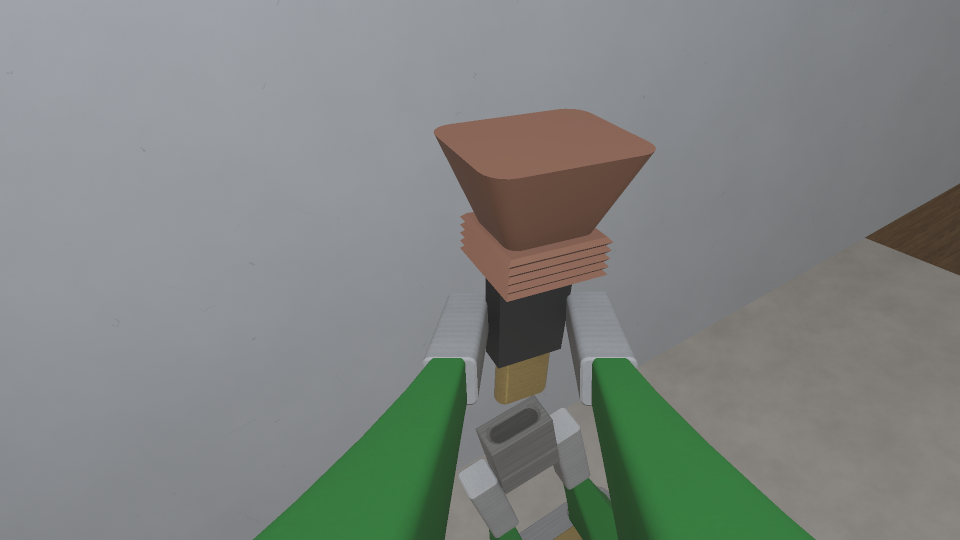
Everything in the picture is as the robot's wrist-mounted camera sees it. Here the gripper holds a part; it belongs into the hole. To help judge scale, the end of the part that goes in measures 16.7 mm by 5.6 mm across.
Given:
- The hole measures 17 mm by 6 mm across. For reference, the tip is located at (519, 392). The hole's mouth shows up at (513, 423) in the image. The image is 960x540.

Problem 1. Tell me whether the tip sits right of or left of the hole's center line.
Right
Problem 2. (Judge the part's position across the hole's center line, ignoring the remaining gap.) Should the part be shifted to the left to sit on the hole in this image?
Yes
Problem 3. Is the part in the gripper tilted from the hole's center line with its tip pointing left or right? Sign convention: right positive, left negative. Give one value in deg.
-13.4
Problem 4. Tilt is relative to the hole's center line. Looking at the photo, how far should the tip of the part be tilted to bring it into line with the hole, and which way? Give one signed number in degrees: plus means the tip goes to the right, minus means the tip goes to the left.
13.4°
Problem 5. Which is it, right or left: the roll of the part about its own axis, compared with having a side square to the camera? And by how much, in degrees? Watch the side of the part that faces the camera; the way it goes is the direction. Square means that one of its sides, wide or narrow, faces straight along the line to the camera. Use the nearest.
Right, 32.5°
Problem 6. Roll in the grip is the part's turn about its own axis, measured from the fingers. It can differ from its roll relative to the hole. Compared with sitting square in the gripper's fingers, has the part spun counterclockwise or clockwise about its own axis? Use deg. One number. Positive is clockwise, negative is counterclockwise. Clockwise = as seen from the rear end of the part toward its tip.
-29.1
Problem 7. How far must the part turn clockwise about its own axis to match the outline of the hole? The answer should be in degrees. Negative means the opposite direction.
-1.8
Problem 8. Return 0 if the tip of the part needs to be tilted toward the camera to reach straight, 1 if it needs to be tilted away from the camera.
1
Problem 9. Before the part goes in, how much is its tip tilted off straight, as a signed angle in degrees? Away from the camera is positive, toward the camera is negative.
-9.9°
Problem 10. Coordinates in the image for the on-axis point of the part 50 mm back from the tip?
(532, 246)
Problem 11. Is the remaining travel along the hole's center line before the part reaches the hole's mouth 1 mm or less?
No
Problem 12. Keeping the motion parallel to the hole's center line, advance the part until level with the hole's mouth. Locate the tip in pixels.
(526, 418)
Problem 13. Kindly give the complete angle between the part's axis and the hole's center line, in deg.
16.6°
